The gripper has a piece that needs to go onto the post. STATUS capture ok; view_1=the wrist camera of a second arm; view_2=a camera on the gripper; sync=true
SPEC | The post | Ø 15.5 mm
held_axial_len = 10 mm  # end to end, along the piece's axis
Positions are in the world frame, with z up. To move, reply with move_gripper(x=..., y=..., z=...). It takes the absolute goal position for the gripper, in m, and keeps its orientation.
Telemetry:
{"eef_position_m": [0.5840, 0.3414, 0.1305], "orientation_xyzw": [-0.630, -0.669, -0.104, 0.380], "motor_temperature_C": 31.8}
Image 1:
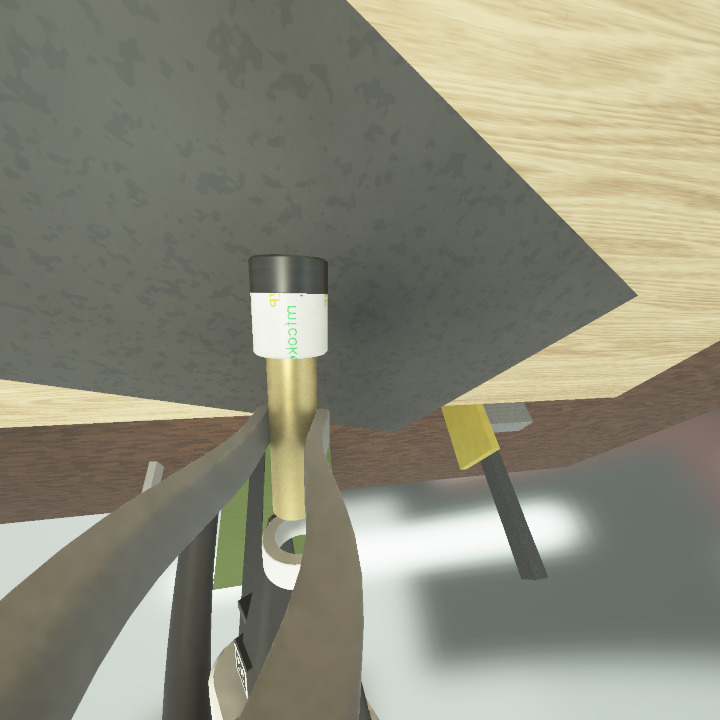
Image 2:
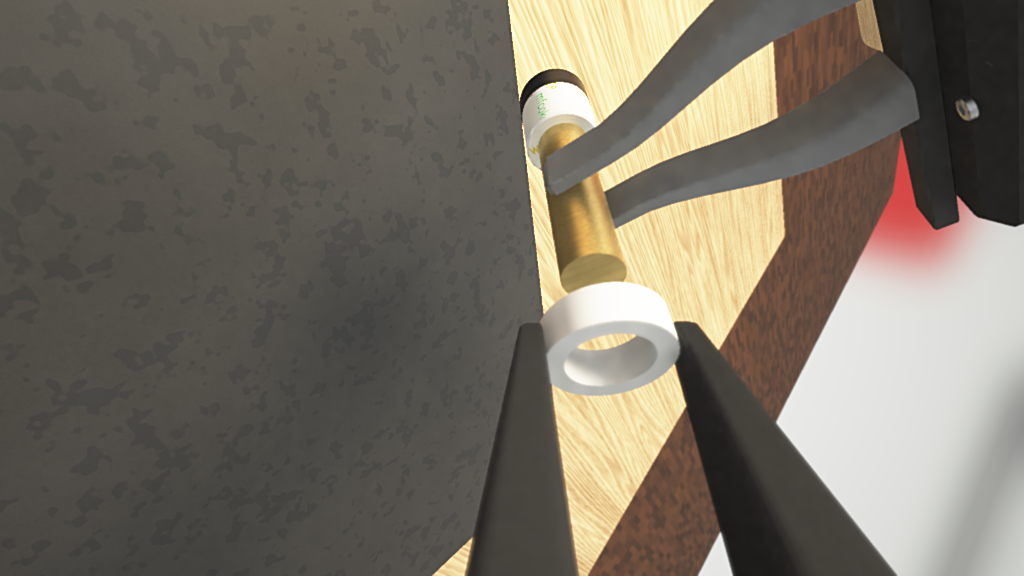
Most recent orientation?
[-0.630, -0.669, -0.104, 0.380]
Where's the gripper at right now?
[0.5840, 0.3414, 0.1305]
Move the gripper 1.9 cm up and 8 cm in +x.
move_gripper(x=0.6640, y=0.3414, z=0.1495)
